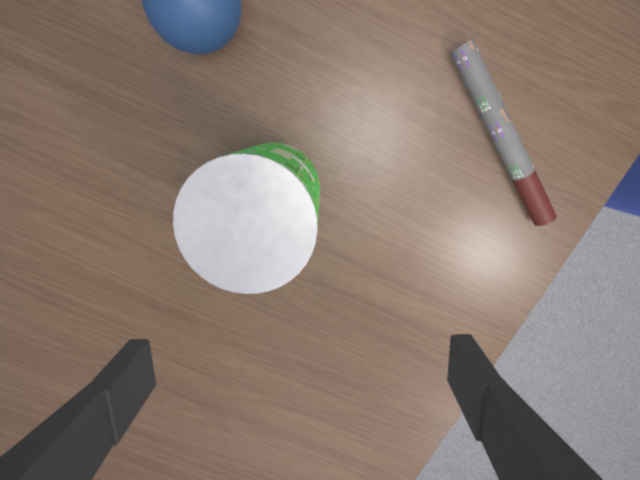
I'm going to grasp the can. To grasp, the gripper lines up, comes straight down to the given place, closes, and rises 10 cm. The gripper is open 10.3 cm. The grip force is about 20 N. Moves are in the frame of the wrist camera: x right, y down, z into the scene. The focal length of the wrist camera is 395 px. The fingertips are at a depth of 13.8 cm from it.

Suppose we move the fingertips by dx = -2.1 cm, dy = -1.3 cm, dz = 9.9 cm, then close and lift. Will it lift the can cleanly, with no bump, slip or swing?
No

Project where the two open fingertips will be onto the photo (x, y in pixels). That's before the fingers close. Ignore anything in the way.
(188, 289) and (359, 287)

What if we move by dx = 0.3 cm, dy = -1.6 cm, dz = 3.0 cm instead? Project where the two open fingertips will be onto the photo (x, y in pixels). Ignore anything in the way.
(188, 304) and (431, 300)

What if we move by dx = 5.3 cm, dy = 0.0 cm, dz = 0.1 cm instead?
(303, 361) and (597, 357)
